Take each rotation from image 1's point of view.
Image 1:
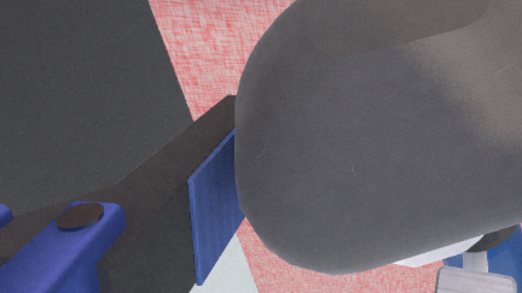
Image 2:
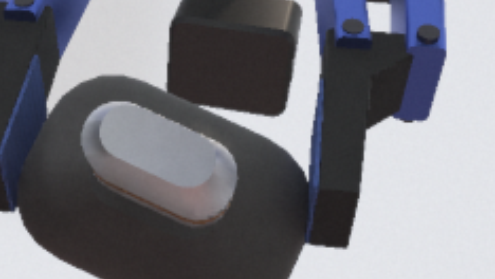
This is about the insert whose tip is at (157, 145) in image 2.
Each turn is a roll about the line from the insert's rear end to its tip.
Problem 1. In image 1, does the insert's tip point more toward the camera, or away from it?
away
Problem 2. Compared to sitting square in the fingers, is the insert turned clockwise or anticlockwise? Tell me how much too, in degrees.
anticlockwise, 19°
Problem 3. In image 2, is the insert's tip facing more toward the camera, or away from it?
toward
